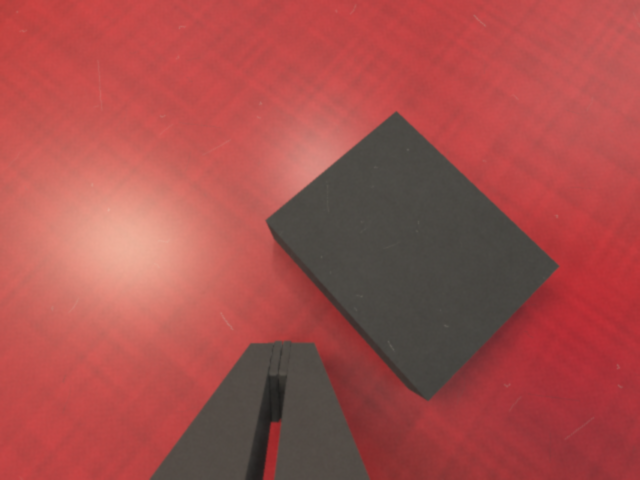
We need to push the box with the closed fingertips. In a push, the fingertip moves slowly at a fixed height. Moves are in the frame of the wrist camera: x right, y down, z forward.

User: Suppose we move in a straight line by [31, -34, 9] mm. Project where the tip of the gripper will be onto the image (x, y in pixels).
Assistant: [383, 247]

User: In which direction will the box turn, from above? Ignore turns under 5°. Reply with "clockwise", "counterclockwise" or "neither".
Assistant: clockwise

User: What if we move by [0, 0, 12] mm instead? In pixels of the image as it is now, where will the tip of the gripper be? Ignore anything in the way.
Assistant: [287, 351]

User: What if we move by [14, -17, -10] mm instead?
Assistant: [330, 313]
